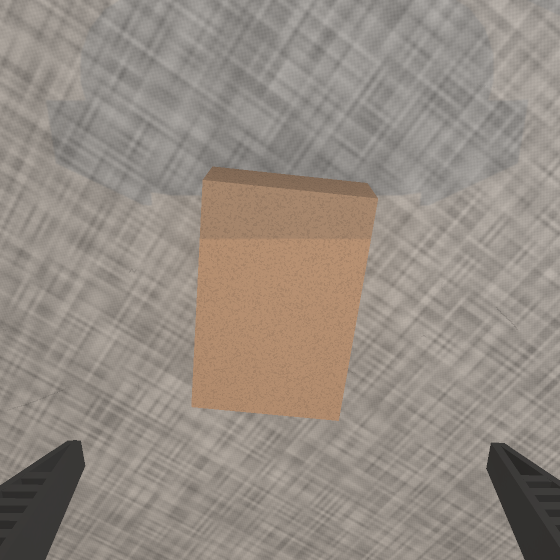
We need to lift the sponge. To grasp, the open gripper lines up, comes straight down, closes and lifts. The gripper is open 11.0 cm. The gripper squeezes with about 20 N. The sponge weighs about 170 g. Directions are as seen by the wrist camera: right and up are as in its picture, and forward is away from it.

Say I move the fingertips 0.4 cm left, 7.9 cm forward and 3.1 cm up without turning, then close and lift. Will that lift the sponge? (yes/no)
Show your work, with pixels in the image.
Open fingertips: (144, 318) and (405, 319)
Their height above the table: 3.4 cm
Way in: clear.
Between the pads: nothing. They close 0.5 cm short of it.
Answer: no
